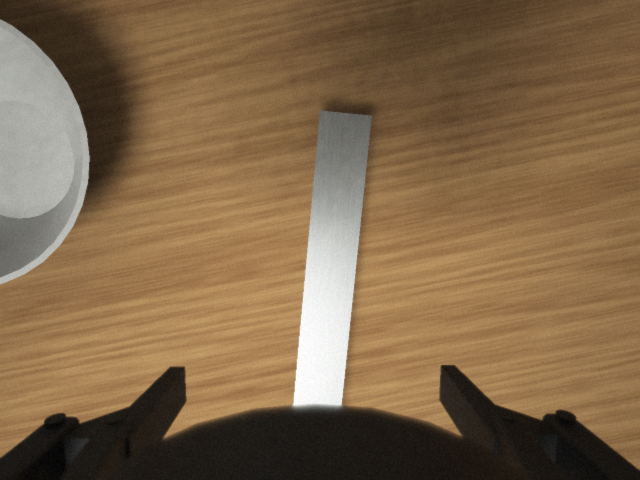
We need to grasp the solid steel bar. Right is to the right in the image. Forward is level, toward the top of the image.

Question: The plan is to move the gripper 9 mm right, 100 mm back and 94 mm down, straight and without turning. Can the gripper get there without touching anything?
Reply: Yes

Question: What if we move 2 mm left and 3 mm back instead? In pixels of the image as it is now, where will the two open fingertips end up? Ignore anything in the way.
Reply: (181, 393) and (435, 391)

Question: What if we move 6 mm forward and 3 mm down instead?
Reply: (187, 363) and (438, 362)

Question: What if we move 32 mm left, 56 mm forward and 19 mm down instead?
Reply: (114, 224) and (346, 224)
